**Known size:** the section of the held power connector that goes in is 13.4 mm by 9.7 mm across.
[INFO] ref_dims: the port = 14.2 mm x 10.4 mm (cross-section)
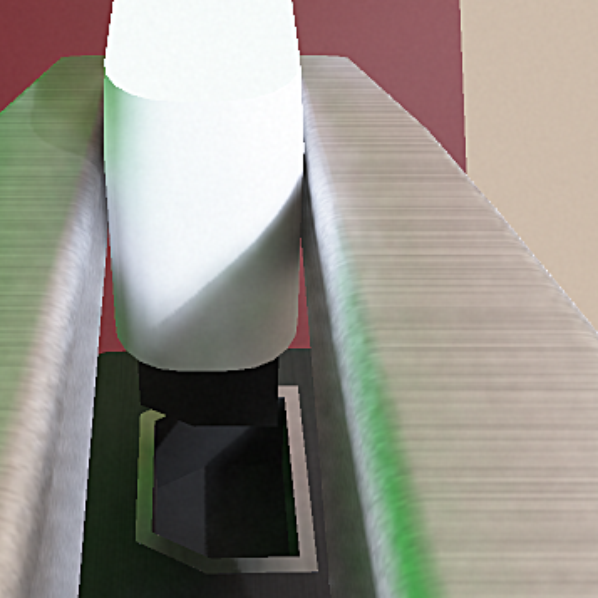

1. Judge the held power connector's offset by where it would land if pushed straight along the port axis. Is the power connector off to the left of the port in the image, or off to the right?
It's off to the left.
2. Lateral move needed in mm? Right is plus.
1.1 mm
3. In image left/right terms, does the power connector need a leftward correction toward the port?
No
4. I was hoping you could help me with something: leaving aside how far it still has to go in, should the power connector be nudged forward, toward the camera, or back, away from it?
forward
